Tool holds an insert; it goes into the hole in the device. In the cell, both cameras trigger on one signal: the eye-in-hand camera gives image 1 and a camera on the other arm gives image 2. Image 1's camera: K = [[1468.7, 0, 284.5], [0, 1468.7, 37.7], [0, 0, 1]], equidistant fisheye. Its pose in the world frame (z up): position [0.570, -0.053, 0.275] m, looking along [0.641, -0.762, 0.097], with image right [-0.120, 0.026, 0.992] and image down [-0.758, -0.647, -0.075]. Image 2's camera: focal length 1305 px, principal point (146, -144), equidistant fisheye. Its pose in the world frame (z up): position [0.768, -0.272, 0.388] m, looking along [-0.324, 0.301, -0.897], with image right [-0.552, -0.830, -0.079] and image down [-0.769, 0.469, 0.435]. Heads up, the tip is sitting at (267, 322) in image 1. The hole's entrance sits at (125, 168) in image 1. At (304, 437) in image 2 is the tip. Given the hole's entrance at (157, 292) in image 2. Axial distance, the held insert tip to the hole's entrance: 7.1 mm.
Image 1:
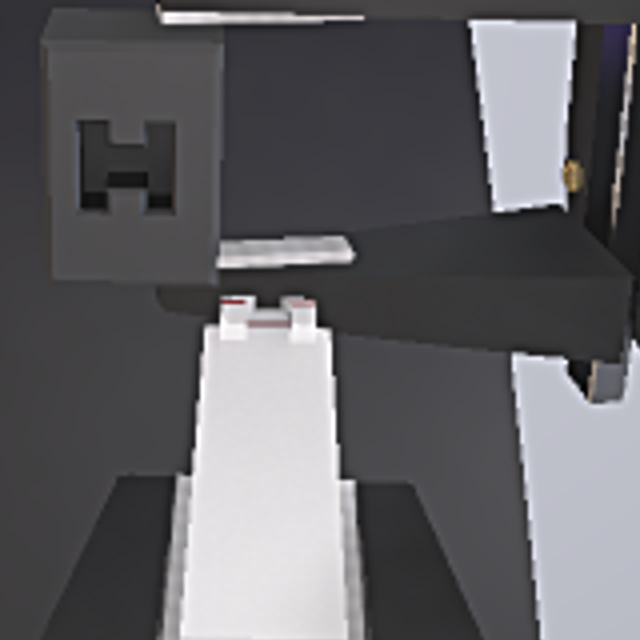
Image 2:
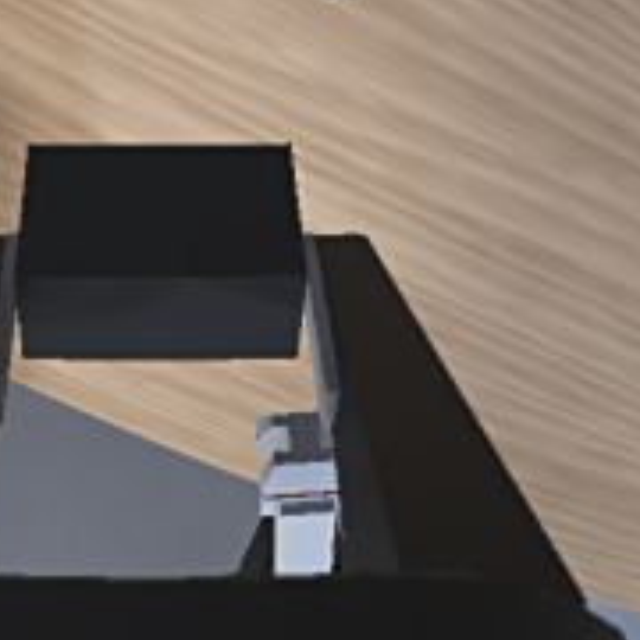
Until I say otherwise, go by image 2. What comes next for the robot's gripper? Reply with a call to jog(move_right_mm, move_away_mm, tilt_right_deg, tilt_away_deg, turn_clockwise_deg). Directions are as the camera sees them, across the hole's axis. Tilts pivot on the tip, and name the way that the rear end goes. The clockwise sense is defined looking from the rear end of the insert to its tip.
jog(-19.0, 15.9, -4, -3, 0)
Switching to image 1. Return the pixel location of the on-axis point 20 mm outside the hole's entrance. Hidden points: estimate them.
(115, 233)
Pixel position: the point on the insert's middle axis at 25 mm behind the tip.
(265, 442)
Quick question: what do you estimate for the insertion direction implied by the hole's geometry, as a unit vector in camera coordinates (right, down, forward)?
[-0.05, -0.27, 0.96]
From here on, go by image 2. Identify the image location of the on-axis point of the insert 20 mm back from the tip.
(302, 515)
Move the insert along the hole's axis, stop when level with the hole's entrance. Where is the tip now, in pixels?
(309, 403)
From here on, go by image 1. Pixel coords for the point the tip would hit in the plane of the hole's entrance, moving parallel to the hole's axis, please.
(265, 297)
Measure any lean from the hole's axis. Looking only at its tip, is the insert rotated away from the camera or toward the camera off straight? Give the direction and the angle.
Toward the camera, 4.7°
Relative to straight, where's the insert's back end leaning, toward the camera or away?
It's leaning away from the camera.
